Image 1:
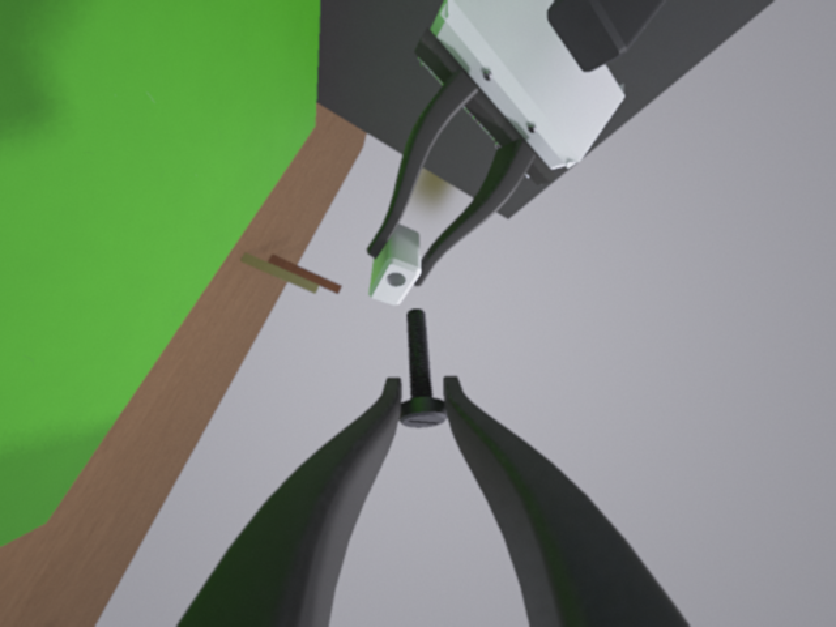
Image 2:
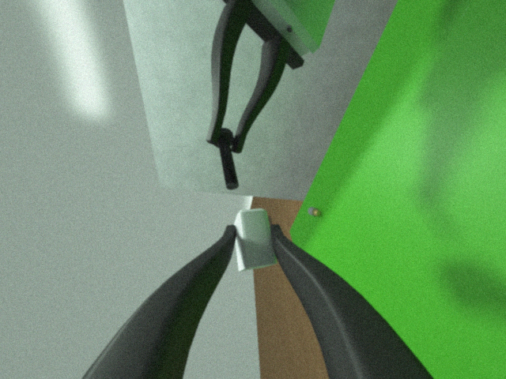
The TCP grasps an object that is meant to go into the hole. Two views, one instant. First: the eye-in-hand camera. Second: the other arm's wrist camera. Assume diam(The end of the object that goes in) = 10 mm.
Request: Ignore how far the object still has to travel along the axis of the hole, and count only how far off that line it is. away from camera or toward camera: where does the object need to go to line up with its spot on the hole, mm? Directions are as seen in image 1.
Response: toward camera, 2 mm
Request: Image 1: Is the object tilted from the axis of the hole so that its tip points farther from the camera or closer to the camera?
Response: Closer
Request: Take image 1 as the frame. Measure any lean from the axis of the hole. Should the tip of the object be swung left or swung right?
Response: It should be swung right.
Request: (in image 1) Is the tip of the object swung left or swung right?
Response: It's swung left.
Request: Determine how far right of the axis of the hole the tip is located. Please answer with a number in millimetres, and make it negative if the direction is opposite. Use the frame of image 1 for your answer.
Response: +11
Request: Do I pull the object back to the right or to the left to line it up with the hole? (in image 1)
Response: left
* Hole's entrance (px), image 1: (395, 279)
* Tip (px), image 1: (415, 313)
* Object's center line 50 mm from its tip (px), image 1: (422, 413)
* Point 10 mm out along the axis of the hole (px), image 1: (395, 293)
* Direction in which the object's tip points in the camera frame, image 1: [-0.06, -0.80, 0.59]
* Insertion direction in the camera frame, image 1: [-0.01, -0.77, 0.64]
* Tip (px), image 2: (232, 186)
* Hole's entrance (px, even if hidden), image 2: (250, 213)
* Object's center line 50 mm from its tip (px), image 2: (222, 138)
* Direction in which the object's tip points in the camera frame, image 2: [0.22, 0.86, -0.45]
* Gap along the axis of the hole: 22 mm
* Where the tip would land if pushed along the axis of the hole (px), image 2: (235, 214)
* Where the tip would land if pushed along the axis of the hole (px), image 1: (415, 283)
